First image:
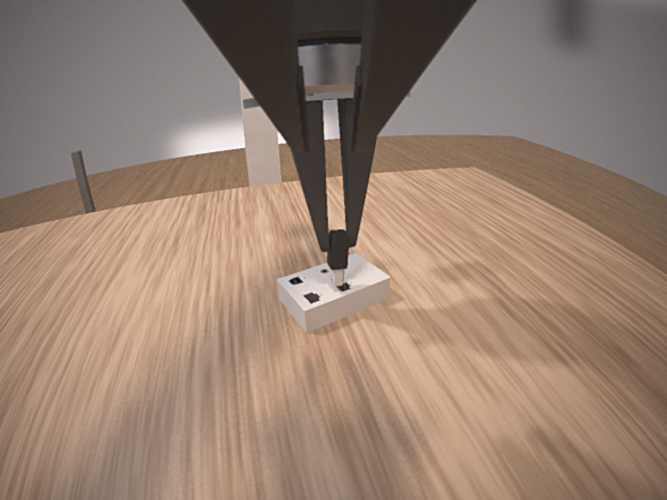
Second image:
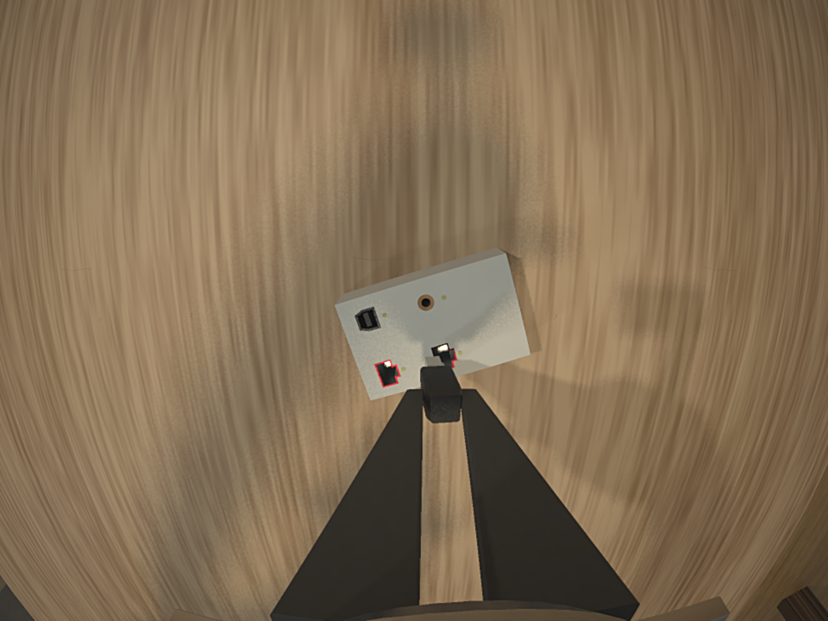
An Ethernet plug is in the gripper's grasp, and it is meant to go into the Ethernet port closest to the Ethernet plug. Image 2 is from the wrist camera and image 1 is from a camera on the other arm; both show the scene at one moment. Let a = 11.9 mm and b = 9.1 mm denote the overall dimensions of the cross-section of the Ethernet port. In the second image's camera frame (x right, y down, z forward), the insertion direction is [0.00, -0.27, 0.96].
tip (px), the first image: x=336, y=282
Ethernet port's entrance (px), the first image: x=342, y=286
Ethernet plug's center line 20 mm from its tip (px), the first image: x=337, y=260
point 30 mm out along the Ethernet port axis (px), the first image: x=341, y=254
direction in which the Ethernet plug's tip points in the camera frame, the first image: [-0.04, 0.91, 0.42]
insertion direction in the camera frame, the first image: [0.03, 0.88, 0.47]
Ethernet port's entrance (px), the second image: x=443, y=357
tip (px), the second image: x=431, y=368
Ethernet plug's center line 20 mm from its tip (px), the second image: x=437, y=385
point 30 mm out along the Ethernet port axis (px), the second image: x=447, y=384
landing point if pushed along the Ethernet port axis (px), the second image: x=431, y=362
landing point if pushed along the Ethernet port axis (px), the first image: x=336, y=289

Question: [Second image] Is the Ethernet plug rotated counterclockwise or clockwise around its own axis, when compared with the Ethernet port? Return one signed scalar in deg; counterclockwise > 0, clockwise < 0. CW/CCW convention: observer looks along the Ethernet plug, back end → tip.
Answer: -17

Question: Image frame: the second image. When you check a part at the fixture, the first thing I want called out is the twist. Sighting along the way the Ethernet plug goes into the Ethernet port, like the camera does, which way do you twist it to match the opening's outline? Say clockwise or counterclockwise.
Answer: counterclockwise

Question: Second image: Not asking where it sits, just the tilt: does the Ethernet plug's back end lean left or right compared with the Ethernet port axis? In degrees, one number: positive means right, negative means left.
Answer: +5

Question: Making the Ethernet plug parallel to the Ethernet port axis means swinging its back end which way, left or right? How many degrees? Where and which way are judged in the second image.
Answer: 5° left

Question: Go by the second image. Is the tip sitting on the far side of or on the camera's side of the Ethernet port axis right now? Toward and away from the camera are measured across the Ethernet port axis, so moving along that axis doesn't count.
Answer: far side

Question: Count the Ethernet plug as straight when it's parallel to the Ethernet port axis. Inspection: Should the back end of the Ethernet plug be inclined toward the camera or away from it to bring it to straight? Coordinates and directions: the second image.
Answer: The back end should be inclined 2° away from the camera.

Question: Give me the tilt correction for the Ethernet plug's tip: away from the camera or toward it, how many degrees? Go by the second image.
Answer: Toward the camera, 2°

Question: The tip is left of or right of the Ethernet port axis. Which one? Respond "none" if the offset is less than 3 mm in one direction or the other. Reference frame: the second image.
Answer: left
